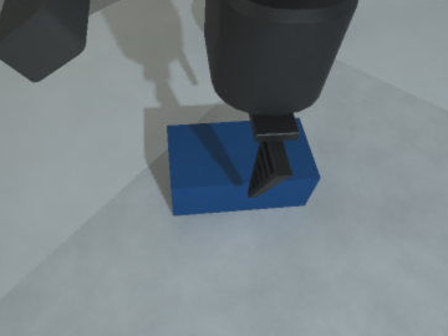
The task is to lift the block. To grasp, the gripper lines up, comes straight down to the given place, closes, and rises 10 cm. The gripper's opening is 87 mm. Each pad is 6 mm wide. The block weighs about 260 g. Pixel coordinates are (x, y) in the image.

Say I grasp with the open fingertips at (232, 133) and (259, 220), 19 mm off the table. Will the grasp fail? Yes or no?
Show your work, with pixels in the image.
Way in: clear.
The fingers overlap it by 24 mm from their tips.
Width at the pads: 61 mm
Once gripped, the pads press on it about 5° from head-on.
Weight: about 260 g
Center of mass: (236, 166), 6 mm horizontally from the middle of where it's gripped
The pads can hold that.
Answer: No
